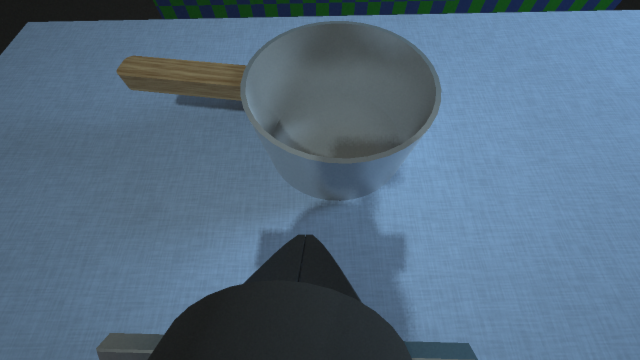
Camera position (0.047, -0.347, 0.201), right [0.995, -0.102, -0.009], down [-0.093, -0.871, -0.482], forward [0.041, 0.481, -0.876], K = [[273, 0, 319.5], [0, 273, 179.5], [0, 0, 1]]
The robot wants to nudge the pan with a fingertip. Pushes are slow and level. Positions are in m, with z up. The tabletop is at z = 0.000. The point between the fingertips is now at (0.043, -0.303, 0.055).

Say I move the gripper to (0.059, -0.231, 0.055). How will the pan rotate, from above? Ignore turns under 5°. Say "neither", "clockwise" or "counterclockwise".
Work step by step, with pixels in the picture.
The push goes from (305, 239) to (322, 133).
In the picture, it goes mostly up.
The center of mass is at (330, 120). Projected to the push's height, it's at (331, 94).
The push's line passes through the center of mass.
Pushing up, through the center of mass, slides it with almost no turn.
Answer: neither

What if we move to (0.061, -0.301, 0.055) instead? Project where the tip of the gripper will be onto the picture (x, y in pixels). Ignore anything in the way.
(338, 233)

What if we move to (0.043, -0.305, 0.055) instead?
(306, 244)

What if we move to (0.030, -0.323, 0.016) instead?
(291, 290)

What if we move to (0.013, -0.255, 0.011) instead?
(265, 199)

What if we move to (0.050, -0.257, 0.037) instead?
(312, 181)
